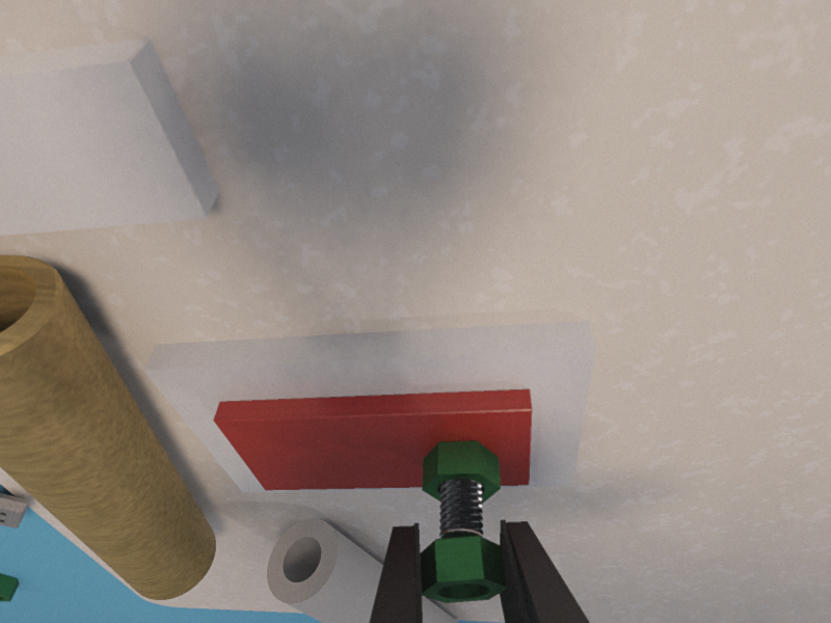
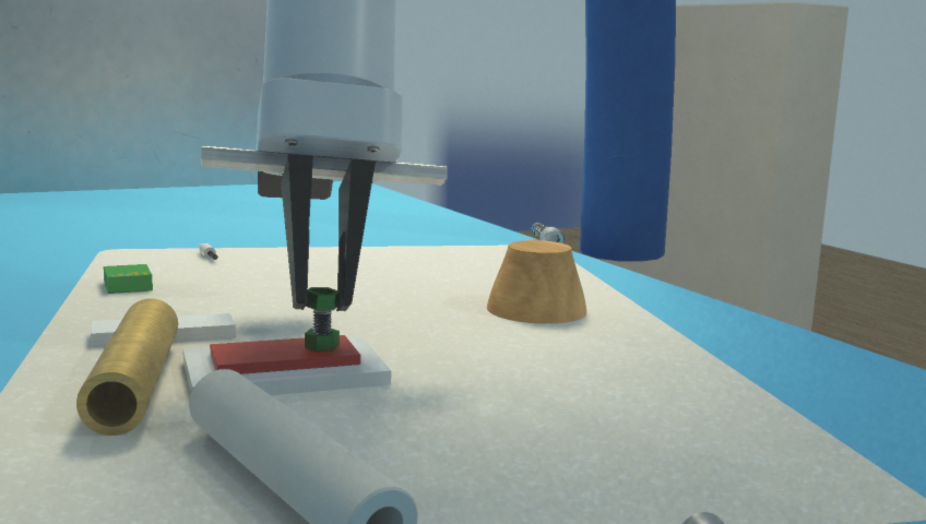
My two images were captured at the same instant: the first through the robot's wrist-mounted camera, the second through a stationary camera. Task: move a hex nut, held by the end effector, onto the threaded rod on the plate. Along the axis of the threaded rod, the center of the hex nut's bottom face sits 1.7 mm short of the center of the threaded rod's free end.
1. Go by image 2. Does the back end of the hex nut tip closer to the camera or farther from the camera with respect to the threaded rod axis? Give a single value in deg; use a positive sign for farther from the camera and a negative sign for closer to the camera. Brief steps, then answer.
If it were straight, the hex nut would be seen about 75° from end-on
It's seen about 74° from end-on
Its back end leans 75 - 74 = 1° closer to the camera, so its leading end points farther from the camera
Answer: -1
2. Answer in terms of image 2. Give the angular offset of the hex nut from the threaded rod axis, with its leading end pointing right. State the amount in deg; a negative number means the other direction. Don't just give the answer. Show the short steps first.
Leading end at [321, 306]
10 mm back along its center line: [323, 283]
If it were straight, that would be at [321, 283]
The difference has a component of 1.9 px right
At about 2.41 px/mm, that's 1.9 / 2.41 = 0.8 mm
Its back end leans asin(0.8 / 10) = 5° that way, so its leading end points left
Answer: -5
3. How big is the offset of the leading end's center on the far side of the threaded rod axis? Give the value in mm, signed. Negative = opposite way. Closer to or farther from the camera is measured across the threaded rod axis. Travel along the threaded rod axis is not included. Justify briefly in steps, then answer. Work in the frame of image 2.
Image 2: leading end at [321, 306], threaded rod at [322, 310]
Image 1: leading end at [460, 549], threaded rod at [461, 540]
Let g be the gap along the axis, d the offset away from image 2's camera, and s the offset to the right in image 2
s ≈ -0.2 mm
In image 2 it looks 1.7 mm out along the axis: 0.96 g + 0.26 d = 1.7
In image 1 it looks 1.5 mm out along the axis: 0.94 g - 0.35 d + 0.05 s = 1.5
Solving: g = 1.7 mm, d = 0.3 mm
Answer: 0.3
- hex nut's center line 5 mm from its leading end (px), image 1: [463, 579]
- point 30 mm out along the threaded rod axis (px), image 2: [322, 240]
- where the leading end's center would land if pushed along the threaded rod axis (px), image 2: [321, 310]
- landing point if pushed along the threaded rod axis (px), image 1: [460, 539]
